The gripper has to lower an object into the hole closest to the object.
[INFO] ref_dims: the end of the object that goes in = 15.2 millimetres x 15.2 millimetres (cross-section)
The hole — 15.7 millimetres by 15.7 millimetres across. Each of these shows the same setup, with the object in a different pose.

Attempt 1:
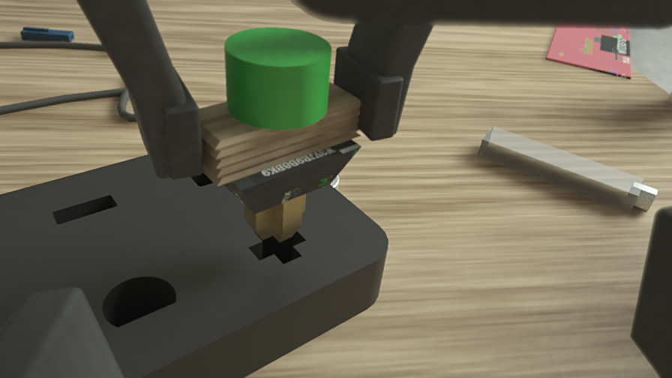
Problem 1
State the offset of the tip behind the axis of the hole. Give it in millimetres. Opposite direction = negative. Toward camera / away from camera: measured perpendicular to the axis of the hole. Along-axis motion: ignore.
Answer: -4.2
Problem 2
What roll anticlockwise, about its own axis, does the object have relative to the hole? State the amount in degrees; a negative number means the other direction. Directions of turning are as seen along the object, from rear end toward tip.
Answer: +2
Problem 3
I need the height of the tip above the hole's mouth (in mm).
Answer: 9.1

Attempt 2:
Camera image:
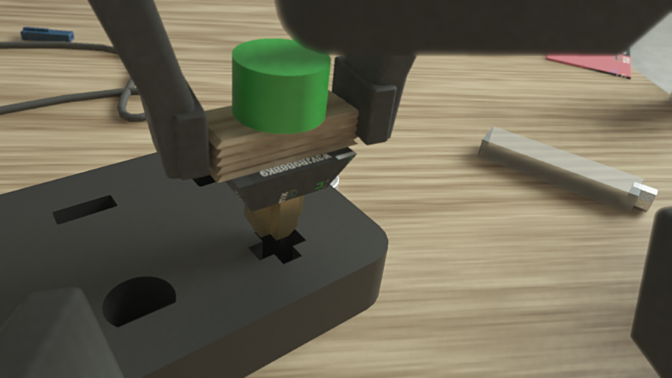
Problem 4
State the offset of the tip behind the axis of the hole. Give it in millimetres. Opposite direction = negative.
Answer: +2.3
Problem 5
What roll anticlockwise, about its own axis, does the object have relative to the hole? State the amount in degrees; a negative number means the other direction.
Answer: -2
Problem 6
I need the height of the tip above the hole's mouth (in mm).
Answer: 4.0

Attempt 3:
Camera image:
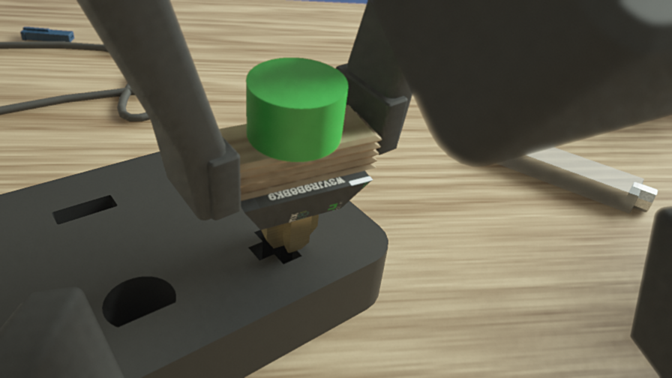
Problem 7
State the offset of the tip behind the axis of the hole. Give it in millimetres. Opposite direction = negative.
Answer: +1.1
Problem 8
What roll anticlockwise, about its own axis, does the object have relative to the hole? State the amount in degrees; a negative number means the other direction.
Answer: -10
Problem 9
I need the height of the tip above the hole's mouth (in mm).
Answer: 1.1

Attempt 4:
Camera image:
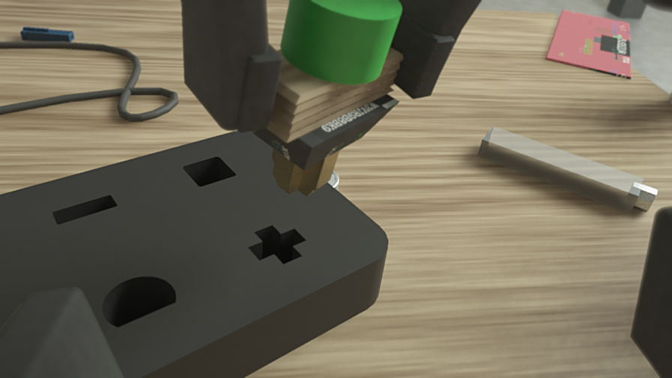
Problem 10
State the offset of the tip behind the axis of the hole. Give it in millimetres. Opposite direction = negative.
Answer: -0.3
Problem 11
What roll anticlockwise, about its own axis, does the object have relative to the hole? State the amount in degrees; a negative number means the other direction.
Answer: +15
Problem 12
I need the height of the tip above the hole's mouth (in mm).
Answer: 21.7

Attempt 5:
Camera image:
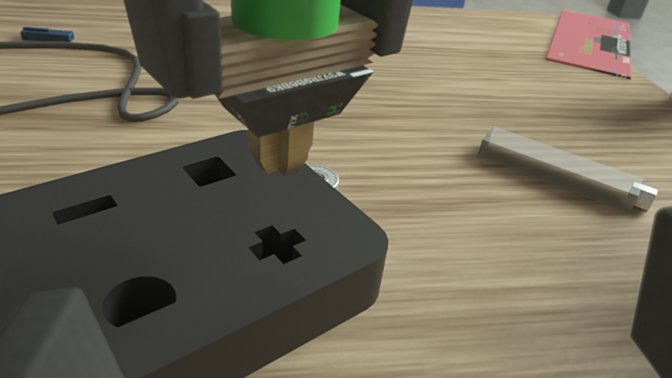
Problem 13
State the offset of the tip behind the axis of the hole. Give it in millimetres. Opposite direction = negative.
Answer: 0.0
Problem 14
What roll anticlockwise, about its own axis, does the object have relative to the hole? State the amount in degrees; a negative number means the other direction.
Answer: 0
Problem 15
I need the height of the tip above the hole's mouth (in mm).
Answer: 27.1

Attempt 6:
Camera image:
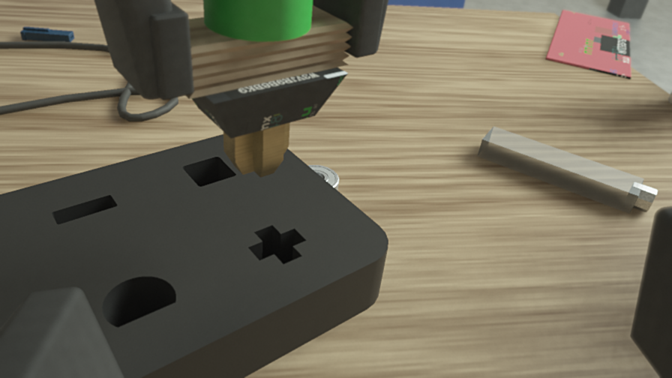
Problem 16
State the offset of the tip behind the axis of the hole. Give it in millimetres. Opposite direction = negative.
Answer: +0.6
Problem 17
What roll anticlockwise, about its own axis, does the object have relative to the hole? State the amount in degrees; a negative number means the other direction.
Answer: 0
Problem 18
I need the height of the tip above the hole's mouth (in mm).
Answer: 26.1

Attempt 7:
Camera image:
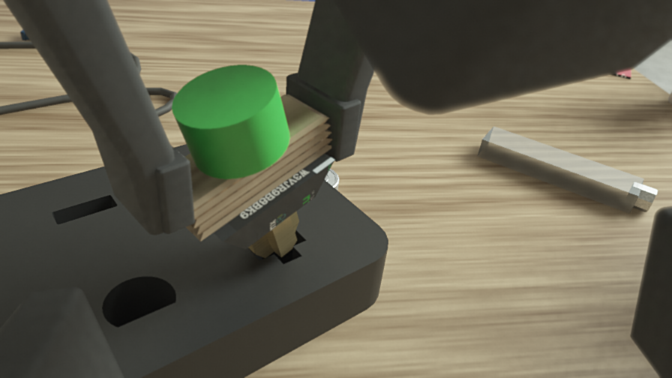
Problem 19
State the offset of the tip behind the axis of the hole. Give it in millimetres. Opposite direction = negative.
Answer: -1.6
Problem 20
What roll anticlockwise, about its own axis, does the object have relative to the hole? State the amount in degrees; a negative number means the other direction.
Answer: +5
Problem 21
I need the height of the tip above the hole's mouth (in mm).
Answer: 1.6

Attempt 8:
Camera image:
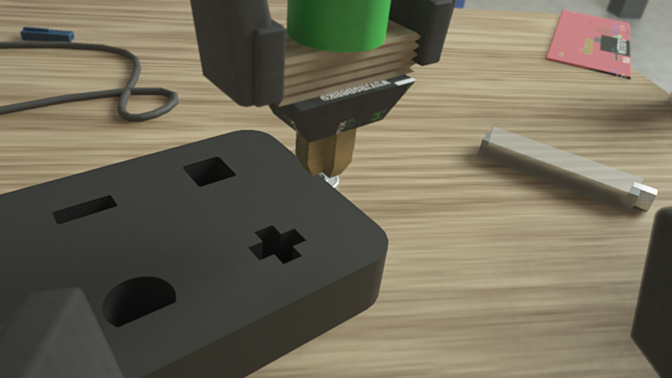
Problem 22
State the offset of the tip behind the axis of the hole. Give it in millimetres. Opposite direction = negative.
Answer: +5.9
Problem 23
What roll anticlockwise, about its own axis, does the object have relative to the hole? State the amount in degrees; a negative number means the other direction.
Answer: 0
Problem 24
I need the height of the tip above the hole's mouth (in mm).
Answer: 23.2
